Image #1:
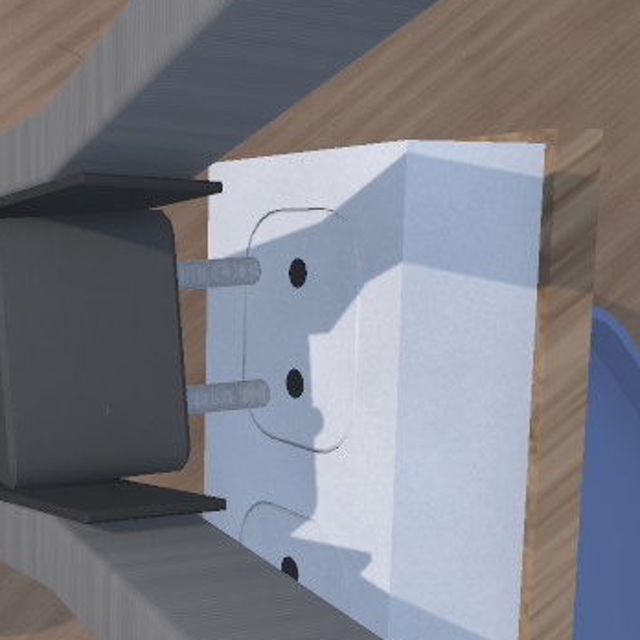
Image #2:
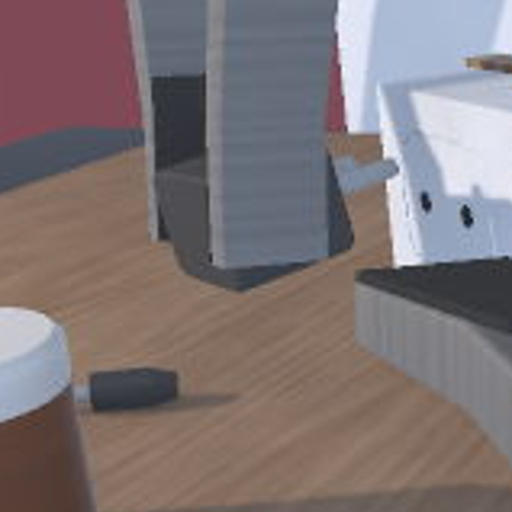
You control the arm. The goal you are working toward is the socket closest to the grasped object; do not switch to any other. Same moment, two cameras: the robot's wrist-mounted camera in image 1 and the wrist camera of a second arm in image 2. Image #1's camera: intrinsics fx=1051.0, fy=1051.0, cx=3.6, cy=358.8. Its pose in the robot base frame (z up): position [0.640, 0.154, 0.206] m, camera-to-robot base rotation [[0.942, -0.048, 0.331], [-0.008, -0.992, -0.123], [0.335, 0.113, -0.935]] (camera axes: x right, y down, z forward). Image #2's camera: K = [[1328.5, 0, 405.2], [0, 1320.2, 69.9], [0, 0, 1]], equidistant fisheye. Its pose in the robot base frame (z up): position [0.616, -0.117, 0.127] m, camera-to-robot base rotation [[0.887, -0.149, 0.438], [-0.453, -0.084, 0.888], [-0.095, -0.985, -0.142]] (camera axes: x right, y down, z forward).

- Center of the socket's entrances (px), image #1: (296, 328)
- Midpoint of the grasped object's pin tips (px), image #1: (260, 331)
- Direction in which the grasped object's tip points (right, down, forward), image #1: [0.98, -0.08, 0.19]
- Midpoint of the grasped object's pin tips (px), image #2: (374, 164)
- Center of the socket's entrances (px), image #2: (445, 209)
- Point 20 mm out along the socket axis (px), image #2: (364, 227)
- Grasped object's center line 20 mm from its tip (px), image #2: (292, 194)
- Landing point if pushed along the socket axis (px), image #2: (437, 151)
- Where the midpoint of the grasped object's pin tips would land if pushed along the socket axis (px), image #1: (344, 327)
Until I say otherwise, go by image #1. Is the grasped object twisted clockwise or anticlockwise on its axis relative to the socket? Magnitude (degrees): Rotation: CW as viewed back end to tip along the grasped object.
6° anticlockwise
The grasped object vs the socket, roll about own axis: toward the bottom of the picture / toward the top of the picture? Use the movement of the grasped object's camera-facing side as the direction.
Up
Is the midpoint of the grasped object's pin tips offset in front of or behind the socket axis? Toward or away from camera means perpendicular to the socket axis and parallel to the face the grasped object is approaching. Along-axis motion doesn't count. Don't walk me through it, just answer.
In front
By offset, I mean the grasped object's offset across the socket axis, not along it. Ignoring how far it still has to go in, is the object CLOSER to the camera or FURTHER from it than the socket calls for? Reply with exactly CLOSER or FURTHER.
CLOSER
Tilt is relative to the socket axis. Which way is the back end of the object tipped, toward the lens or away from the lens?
Away from the lens
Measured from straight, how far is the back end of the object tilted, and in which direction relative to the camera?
8°, away from the camera
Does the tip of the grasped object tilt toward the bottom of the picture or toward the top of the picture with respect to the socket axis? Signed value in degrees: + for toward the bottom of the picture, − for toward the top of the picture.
-2
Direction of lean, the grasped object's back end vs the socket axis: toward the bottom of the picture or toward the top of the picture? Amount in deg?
2° down
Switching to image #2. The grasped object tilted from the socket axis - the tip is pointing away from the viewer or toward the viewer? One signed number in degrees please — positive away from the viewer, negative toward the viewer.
1
